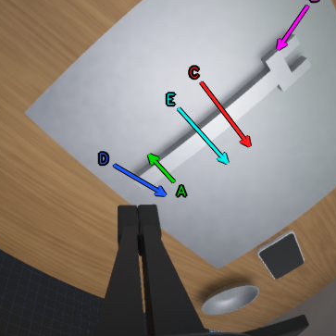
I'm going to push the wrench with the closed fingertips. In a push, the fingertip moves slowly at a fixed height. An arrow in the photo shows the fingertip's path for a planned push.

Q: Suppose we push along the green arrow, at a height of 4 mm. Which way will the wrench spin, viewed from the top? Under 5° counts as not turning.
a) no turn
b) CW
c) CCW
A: b
